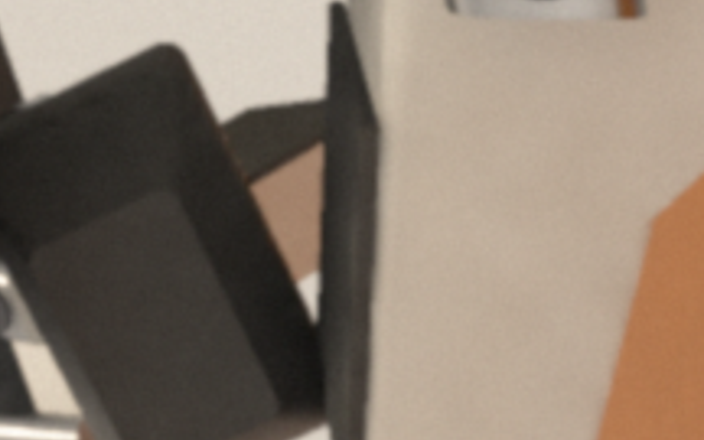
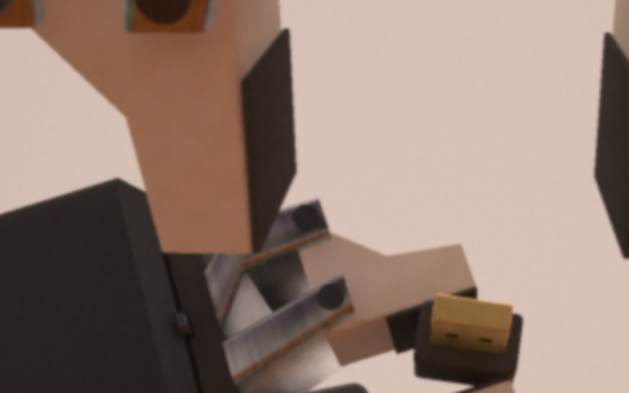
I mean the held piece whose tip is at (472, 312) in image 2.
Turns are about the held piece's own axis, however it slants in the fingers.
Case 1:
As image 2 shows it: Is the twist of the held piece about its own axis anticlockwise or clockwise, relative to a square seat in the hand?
Clockwise

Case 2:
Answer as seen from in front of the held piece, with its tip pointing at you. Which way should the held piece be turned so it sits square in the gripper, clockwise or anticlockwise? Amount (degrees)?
Anticlockwise, 27 degrees

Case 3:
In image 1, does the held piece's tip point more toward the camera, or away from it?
Away

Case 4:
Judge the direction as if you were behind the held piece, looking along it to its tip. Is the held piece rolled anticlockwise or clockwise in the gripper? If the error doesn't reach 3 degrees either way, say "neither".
Anticlockwise

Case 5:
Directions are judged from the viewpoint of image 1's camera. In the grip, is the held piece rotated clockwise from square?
No
